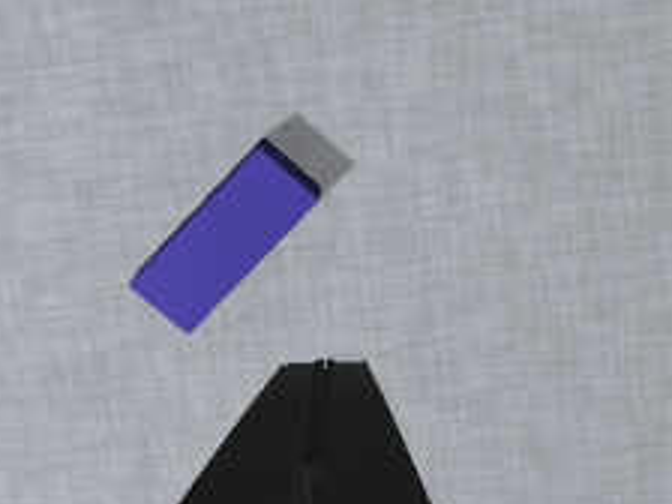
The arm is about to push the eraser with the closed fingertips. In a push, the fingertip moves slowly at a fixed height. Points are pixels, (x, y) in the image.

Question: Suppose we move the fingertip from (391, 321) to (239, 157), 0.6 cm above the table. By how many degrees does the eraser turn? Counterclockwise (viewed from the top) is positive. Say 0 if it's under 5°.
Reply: 46
